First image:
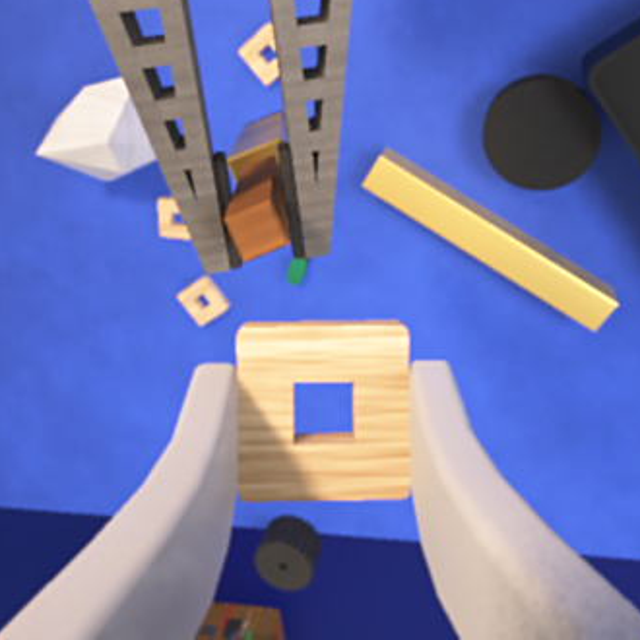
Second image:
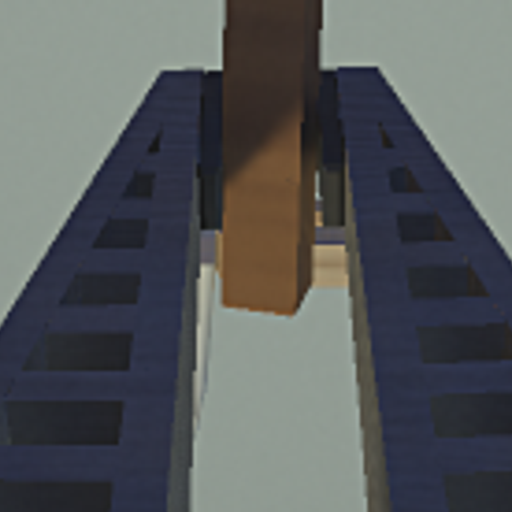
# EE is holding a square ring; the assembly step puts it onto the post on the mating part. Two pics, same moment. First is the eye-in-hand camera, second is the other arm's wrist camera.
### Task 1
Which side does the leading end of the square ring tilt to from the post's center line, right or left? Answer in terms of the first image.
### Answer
Right

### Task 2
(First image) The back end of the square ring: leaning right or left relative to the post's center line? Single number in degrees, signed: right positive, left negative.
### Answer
-3

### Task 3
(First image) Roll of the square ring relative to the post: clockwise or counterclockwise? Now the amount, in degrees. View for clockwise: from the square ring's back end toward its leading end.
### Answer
Clockwise, 22 deg

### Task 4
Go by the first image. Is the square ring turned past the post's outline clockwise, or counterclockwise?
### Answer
clockwise

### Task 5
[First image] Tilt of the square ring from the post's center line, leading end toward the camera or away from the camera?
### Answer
Away

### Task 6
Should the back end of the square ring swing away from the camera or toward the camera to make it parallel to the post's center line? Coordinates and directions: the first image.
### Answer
Away

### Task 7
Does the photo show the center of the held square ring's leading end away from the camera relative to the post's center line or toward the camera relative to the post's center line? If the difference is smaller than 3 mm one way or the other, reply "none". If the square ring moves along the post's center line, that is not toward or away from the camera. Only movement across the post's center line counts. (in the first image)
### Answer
Away

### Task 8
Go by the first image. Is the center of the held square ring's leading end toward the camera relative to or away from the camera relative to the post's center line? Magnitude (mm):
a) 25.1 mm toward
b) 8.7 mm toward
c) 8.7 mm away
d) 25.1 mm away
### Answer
d

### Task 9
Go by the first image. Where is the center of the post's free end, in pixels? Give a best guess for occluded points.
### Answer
(256, 232)

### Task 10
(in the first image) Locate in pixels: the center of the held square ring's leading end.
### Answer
(323, 403)

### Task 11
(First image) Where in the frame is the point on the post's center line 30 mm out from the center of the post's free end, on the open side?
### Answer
(246, 304)

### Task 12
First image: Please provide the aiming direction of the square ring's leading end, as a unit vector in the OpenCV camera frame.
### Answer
[-0.02, 0.04, 1.00]

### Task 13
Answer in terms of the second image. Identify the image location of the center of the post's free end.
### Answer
(267, 297)

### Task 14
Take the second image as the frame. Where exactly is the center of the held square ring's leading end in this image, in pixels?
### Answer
(319, 218)

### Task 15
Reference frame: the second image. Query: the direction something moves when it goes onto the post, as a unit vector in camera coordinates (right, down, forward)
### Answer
[0.03, -0.97, -0.26]

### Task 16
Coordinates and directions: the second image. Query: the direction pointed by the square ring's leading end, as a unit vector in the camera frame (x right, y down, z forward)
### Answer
[0.05, -1.00, -0.05]

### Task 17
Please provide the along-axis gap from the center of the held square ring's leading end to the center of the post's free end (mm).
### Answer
3.1 mm

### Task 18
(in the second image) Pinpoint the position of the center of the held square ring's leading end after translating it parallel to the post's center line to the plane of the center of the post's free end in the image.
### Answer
(320, 193)

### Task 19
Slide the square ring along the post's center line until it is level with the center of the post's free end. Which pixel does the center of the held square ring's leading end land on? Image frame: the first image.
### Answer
(322, 393)

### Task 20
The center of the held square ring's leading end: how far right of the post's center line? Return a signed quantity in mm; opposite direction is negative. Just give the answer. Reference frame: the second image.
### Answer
5.1
